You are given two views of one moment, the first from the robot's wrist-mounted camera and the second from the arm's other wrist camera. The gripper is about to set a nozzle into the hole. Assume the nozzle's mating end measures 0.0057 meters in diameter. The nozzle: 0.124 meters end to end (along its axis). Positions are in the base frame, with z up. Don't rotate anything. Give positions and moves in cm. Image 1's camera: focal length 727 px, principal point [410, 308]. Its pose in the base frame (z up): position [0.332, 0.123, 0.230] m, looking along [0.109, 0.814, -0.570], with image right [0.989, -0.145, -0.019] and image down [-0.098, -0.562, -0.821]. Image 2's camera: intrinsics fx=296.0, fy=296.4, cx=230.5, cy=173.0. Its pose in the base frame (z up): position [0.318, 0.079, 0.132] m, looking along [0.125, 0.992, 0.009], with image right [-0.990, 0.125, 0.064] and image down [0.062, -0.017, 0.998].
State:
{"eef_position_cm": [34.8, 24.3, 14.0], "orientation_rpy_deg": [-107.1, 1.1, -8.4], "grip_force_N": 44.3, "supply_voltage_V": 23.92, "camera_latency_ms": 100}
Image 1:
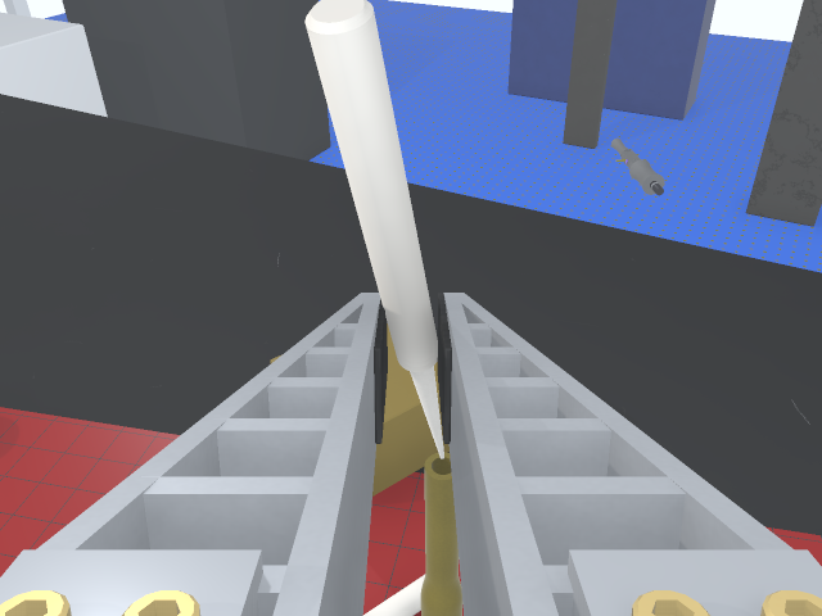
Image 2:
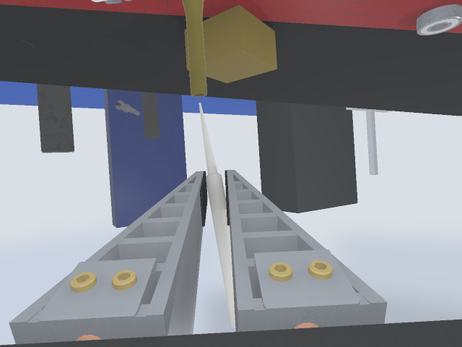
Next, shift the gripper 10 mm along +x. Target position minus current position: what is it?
[1.0, 0.0, 0.0]
